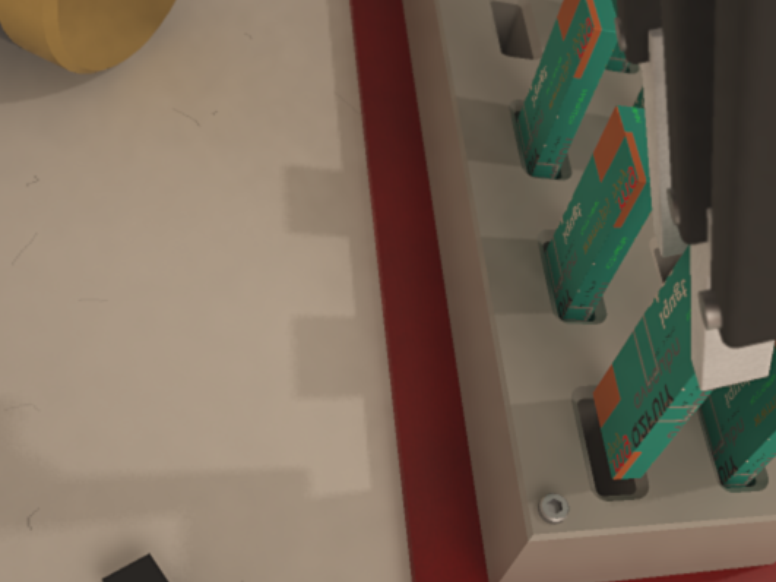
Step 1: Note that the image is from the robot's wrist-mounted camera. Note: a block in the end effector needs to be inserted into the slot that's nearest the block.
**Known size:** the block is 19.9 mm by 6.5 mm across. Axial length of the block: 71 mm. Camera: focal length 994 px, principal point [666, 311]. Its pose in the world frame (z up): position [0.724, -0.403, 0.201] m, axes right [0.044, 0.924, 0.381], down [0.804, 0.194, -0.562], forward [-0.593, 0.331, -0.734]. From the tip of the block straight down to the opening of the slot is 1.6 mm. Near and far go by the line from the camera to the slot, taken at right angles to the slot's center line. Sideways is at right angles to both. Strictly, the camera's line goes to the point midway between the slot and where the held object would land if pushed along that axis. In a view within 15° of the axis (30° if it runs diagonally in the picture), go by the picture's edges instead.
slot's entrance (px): [609, 441]
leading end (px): [616, 434]
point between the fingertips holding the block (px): [708, 298]
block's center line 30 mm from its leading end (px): [672, 356]
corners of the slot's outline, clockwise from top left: [578, 394], [618, 393], [641, 489], [600, 492]
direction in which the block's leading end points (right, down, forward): [-0.38, 0.56, 0.73]
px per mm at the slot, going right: 4.9
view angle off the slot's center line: 35 degrees
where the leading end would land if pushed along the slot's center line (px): [613, 438]
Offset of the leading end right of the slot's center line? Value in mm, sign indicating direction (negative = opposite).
0.3
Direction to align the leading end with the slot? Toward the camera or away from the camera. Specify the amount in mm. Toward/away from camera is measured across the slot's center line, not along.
toward, 1.1 mm
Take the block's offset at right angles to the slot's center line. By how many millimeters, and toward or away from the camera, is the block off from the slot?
1.1 mm away from the camera.
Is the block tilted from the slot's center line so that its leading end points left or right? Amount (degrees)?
0 degrees
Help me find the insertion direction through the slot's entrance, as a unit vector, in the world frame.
[0.00, 0.00, -1.00]
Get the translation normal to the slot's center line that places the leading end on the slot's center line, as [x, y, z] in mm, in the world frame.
[0.8, -0.9, 0.0]
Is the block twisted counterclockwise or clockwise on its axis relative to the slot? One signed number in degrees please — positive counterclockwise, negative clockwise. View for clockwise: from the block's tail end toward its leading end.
0
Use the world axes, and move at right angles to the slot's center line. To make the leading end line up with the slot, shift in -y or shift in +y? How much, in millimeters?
-y, 0.9 mm
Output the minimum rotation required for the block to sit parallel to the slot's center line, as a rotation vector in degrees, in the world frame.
[0, 0, 0]
